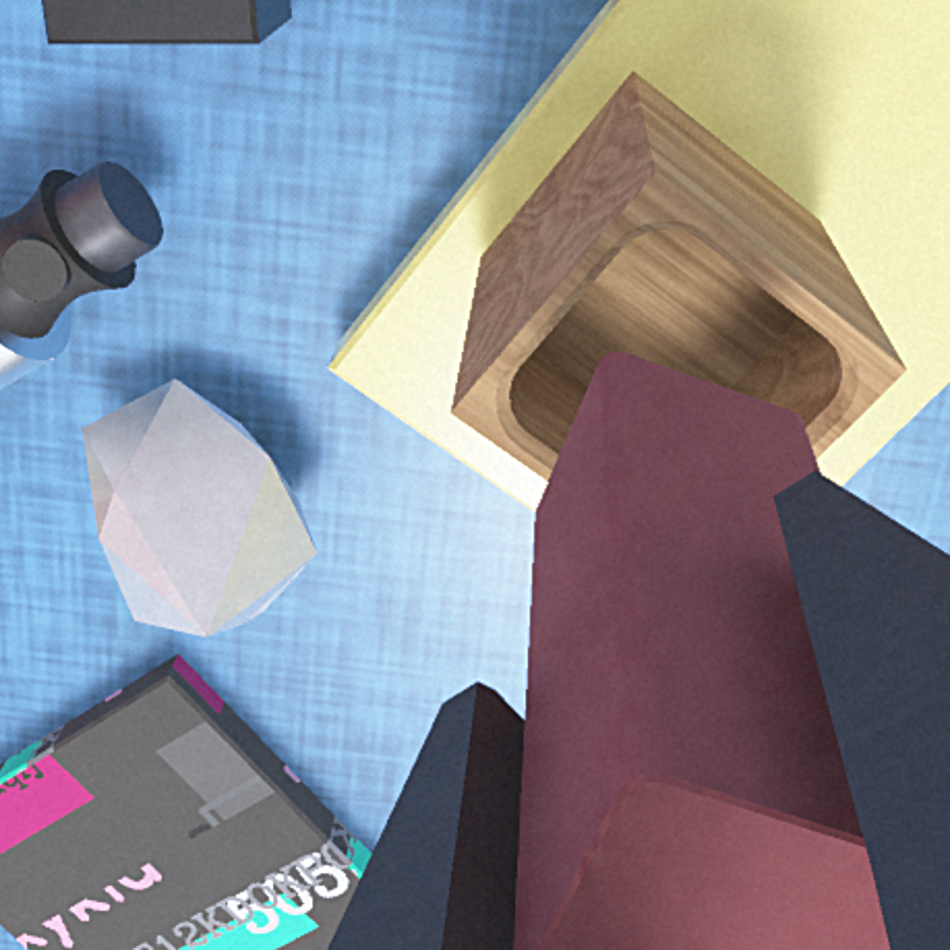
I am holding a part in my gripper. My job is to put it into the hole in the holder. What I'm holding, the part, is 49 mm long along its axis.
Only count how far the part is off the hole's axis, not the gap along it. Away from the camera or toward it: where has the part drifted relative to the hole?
Away from it

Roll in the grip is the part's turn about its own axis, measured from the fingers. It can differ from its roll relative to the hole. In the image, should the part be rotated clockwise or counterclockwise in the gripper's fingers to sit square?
clockwise

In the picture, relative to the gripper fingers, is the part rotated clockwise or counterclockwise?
It's rotated counterclockwise.

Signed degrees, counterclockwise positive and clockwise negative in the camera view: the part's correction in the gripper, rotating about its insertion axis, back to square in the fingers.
-32°

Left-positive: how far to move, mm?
-2 mm

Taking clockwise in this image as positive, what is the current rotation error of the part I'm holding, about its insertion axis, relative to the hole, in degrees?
-18°

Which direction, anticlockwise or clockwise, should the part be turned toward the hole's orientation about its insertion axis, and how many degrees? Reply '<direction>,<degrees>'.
clockwise,18
